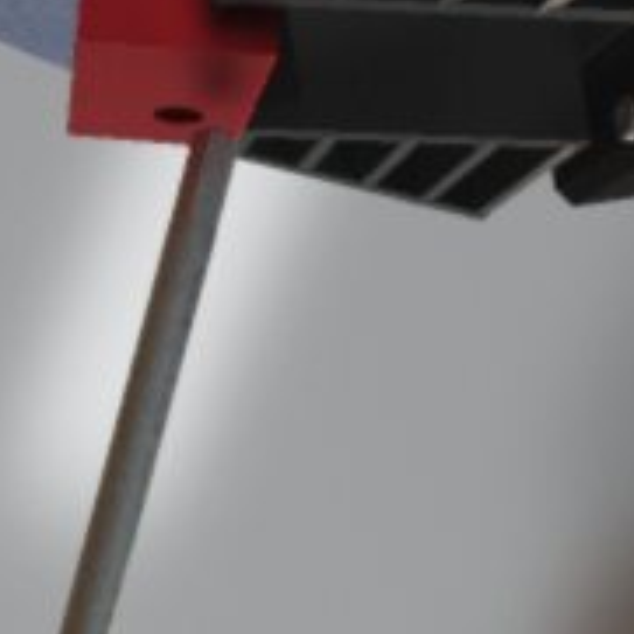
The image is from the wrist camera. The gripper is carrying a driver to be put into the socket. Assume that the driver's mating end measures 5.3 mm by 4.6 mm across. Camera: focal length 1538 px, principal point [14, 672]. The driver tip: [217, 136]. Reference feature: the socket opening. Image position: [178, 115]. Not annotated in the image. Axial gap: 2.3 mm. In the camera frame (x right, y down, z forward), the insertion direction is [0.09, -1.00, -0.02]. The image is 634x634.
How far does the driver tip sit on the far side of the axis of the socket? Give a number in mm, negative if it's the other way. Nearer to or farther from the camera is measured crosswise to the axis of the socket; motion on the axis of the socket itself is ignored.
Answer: -1
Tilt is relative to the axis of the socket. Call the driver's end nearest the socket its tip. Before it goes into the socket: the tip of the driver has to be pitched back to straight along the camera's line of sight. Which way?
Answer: Toward the lens
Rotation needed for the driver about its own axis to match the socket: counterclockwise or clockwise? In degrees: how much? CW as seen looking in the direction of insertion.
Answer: Unclear from this view: somewhere between 45° clockwise and 12° clockwise. I'd look again from closer, or from another side.
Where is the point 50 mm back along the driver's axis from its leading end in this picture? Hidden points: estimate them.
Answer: [97, 586]
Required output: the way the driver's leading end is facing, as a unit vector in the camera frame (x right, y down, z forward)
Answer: [0.26, -0.97, 0.00]
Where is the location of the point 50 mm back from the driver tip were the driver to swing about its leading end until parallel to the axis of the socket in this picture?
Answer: [174, 600]
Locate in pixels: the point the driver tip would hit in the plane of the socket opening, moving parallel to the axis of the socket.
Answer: [219, 115]
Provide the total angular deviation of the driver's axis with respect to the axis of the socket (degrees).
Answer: 10°
